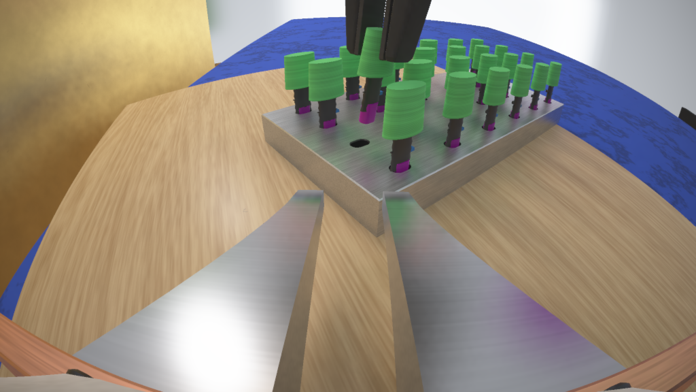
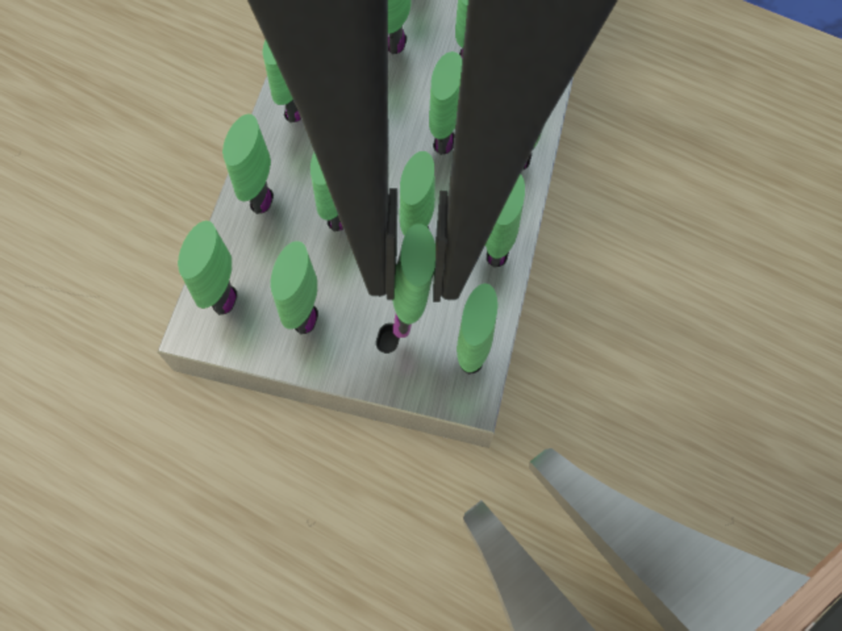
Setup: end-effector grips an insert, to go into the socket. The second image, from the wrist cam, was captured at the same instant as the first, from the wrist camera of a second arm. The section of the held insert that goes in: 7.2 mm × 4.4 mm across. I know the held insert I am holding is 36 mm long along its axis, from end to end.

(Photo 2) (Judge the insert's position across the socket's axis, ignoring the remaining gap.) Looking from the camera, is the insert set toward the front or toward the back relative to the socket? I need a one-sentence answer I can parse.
It is set toward the front.
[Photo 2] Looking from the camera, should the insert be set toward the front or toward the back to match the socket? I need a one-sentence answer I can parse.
It should be set toward the back.
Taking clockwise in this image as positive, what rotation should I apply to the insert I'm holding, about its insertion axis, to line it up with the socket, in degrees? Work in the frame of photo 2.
+12°
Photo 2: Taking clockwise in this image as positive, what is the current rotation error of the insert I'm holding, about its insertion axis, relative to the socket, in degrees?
-12°
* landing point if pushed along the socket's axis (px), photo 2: [402, 341]
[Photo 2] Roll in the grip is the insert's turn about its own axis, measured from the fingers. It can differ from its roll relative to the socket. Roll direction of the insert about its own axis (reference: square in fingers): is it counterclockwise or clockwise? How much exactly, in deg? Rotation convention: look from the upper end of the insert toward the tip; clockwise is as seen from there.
0 degrees
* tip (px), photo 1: [366, 121]
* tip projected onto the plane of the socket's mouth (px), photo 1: [366, 146]
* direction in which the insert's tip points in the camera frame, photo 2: [-0.12, 0.45, 0.88]
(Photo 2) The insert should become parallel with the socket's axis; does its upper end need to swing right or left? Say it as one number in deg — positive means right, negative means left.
-8
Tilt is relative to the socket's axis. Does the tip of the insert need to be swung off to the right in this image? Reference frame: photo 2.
Yes.
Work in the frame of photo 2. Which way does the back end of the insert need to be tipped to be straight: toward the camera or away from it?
The back end needs to be tipped toward the camera.
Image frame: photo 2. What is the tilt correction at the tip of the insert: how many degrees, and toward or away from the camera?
4° away from the camera
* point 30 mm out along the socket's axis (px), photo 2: [383, 293]
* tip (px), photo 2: [401, 326]
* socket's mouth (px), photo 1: [359, 143]
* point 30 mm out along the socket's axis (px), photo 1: [360, 72]
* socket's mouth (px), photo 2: [388, 338]
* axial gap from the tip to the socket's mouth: 11.4 mm
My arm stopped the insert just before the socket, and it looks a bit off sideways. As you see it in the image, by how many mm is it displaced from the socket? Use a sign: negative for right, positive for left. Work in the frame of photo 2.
-3.9 mm
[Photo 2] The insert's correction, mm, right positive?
-3.9 mm
